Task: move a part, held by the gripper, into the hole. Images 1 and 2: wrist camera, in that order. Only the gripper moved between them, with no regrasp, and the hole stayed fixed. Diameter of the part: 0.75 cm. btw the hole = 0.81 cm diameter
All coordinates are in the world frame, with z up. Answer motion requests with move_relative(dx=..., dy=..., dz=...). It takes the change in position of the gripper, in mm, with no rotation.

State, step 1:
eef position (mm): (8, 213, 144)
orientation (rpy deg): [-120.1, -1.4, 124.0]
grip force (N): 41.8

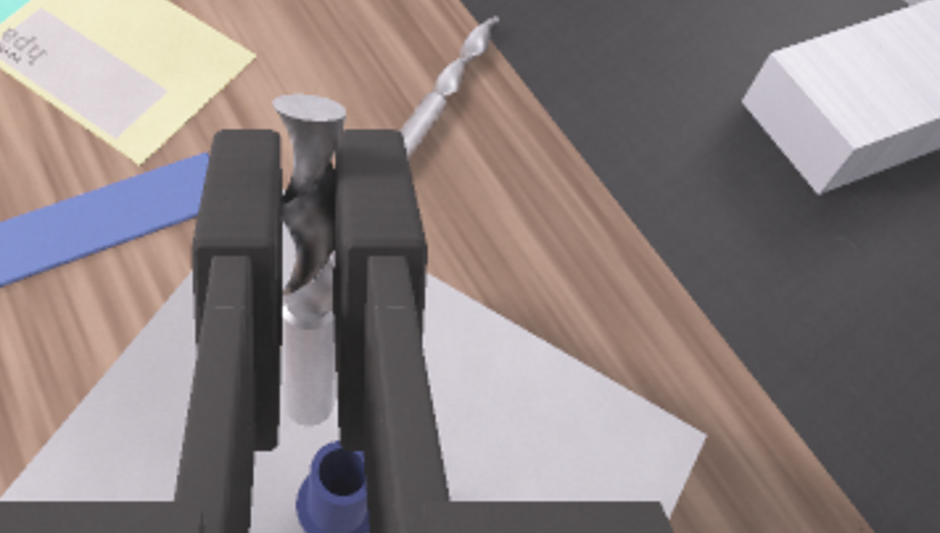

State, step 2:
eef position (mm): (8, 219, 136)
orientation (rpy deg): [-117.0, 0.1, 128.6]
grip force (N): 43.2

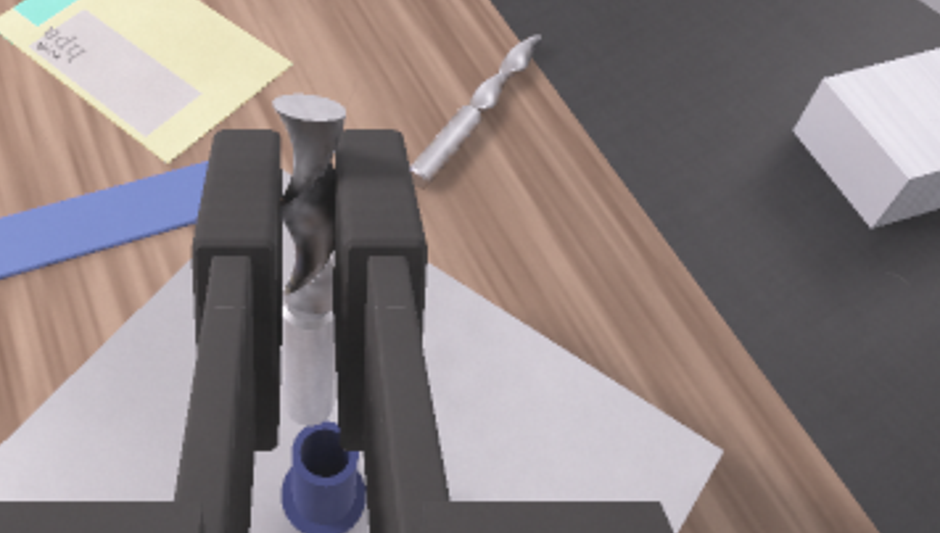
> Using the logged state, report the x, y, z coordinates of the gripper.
(8, 219, 136)

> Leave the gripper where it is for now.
move_relative(dx=0, dy=0, dz=0)

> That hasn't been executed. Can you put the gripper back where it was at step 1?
move_relative(dx=0, dy=-6, dz=8)

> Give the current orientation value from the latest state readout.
[-117.0, 0.1, 128.6]
